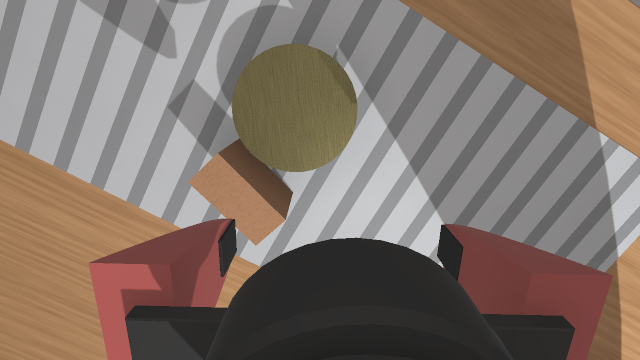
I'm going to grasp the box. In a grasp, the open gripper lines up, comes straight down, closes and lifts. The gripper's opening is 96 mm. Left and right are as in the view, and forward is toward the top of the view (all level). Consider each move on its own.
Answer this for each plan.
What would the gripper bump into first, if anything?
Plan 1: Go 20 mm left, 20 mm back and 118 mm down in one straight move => The box
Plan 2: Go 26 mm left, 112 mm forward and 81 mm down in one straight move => Nothing
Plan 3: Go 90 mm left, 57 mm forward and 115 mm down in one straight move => The can
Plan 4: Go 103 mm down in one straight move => The box
